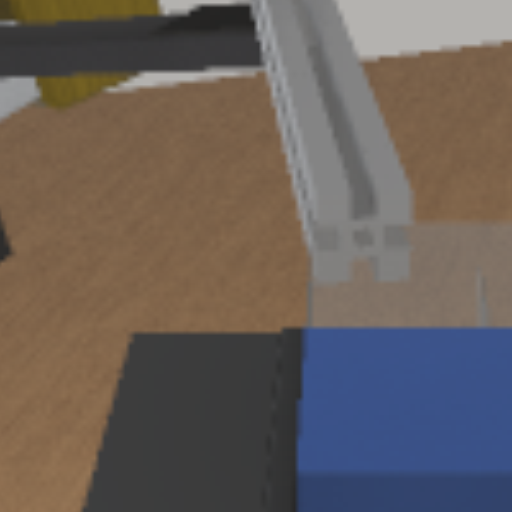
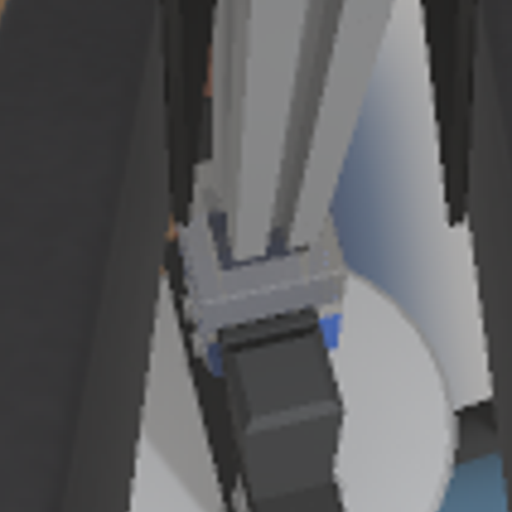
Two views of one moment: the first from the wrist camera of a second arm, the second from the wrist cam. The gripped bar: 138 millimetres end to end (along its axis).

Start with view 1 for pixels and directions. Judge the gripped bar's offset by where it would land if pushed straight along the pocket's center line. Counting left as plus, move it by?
-4.8 mm
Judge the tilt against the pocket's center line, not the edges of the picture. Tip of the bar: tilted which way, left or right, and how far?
7° to the right
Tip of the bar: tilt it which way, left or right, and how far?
7° to the left
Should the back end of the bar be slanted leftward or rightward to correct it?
It should be slanted rightward.
